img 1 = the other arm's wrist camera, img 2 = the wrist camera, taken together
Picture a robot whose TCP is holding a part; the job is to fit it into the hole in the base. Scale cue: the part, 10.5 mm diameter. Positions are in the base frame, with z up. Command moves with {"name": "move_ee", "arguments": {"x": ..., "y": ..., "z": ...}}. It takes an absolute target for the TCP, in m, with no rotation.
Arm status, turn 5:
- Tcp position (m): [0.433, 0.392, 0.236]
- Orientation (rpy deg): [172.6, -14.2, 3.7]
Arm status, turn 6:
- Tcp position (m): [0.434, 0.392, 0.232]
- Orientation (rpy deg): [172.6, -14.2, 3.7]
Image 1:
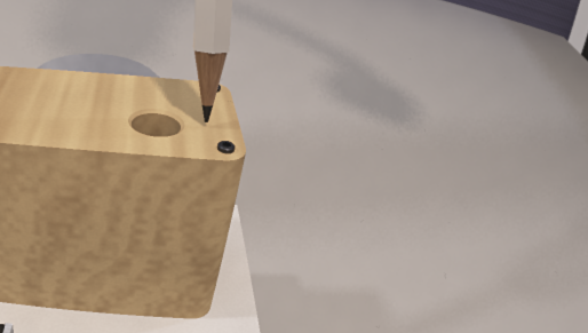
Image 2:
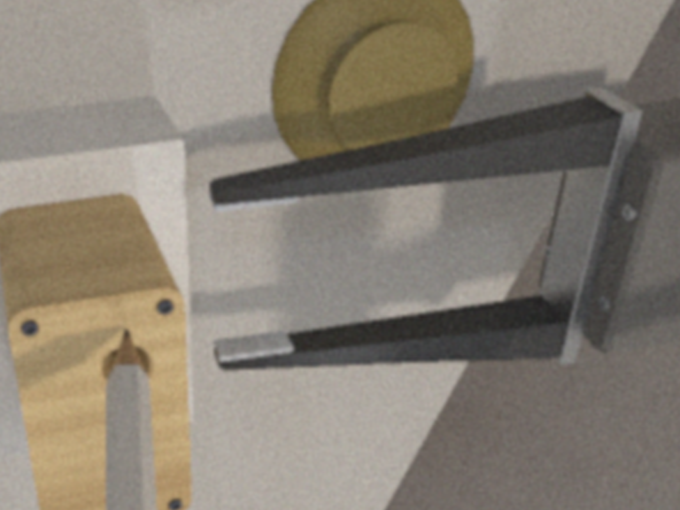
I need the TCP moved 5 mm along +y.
{"name": "move_ee", "arguments": {"x": 0.434, "y": 0.397, "z": 0.232}}
